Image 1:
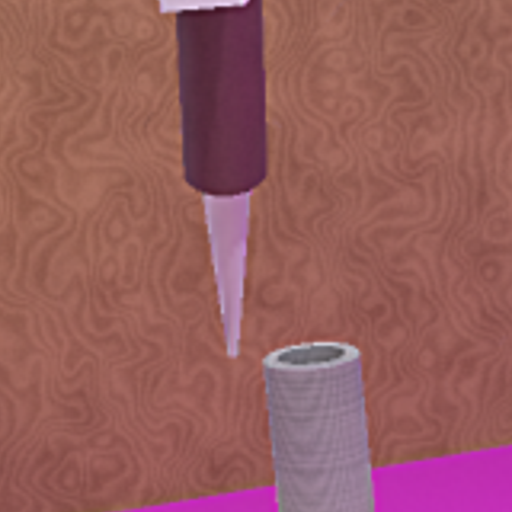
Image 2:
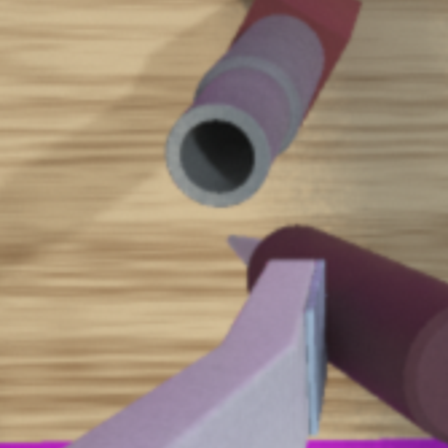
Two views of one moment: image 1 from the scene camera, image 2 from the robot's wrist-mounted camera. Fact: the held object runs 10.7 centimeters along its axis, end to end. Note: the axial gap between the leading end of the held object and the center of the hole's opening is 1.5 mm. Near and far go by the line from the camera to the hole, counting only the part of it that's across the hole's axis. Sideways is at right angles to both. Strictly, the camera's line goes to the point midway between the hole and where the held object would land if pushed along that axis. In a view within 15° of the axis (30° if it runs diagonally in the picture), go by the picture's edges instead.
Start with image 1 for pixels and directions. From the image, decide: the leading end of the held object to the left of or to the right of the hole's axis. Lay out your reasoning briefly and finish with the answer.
Tip at (233, 354), hole at (311, 354)
Gap along the axis ≈ 1.5 mm
Pushed straight in, it lands at (233, 361)
Its miss has a component of 77.5 px to the left
Scale that way ≈ 5.32 px/mm
Offset = 77.5 / 5.32 = 14.6 mm
So: left
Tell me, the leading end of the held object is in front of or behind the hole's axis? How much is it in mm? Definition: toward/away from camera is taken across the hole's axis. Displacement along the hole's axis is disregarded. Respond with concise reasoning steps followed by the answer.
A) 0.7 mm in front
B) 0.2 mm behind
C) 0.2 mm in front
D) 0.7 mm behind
Image 1: tip at (233, 354), hole at (311, 354)
Image 2: tip at (232, 240), hole at (217, 156)
Let g be the gap along the axis, d the offset away from image 1's camera, and s the offset to the right in image 1
s ≈ -14.6 mm
In image 1 it looks 1.6 mm out along the axis: 0.97 g + 0.26 d = 1.6
In image 2 it looks 9.9 mm across the axis (right is positive): -0.7 d - 0.71 s = 9.9
Solving: g = 1.5 mm, d = 0.7 mm
So: D
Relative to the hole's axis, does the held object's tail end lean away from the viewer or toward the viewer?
toward
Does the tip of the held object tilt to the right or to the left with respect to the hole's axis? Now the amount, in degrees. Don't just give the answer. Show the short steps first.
Tip at (233, 354)
50 mm back along its center line: (223, 131)
If it were straight, that would be at (205, 96)
The difference has a component of 15.7 px to the right
At about 5.51 px/mm, that's 15.7 / 5.51 = 2.8 mm
Its tail end leans asin(2.8 / 50) = 3° that way, so its tip points to the left
So: left, 3°
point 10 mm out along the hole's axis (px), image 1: (305, 304)
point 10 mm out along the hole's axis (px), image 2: (209, 169)
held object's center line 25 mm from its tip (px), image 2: (268, 260)
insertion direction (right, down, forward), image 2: [-0.02, -0.33, 0.95]
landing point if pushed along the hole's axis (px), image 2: (233, 238)
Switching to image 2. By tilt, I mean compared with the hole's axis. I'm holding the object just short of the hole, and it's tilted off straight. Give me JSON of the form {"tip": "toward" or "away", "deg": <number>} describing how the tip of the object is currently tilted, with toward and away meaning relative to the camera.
{"tip": "away", "deg": 17}
